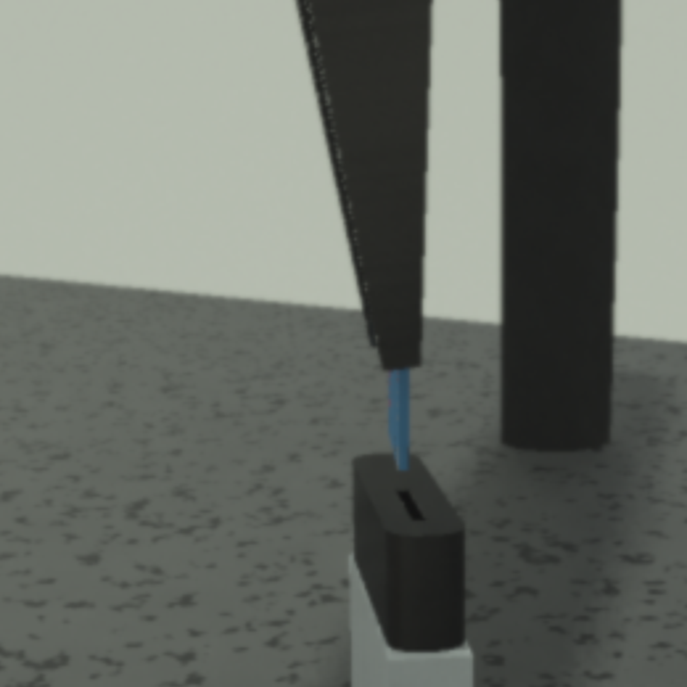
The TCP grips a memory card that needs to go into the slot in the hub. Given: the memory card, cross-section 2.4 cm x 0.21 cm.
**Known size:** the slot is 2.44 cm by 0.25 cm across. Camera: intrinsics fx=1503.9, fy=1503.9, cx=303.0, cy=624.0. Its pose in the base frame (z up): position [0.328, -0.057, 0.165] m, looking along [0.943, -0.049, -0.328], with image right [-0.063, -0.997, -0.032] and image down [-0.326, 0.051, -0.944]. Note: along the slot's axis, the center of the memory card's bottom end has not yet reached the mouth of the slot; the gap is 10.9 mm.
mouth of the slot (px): (410, 504)
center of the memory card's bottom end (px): (398, 450)
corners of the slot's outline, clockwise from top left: (396, 490), (408, 489), (426, 519), (413, 520)
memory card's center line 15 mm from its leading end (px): (398, 377)
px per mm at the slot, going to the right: 5.0
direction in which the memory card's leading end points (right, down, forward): [0.02, 0.90, 0.44]
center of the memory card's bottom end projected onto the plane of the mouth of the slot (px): (398, 503)
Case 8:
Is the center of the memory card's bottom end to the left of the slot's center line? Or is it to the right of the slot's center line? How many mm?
left, 2.5 mm
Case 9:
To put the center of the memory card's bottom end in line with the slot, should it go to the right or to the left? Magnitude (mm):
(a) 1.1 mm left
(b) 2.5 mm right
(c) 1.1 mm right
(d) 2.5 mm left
b
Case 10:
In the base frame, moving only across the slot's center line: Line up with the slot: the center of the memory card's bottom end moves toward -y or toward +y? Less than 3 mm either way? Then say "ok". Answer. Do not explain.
ok
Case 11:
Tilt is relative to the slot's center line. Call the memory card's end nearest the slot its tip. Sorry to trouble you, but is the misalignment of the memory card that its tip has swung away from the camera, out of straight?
Yes
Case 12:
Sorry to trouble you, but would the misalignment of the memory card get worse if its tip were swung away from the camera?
Yes
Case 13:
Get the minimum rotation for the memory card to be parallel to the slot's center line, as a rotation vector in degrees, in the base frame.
[0, 7, 0]
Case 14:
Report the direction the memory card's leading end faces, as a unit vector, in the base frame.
[0.12, 0.00, -0.99]
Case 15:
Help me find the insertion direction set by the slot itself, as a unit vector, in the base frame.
[0.00, 0.00, -1.00]
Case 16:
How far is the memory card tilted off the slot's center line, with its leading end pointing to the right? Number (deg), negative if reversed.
-1
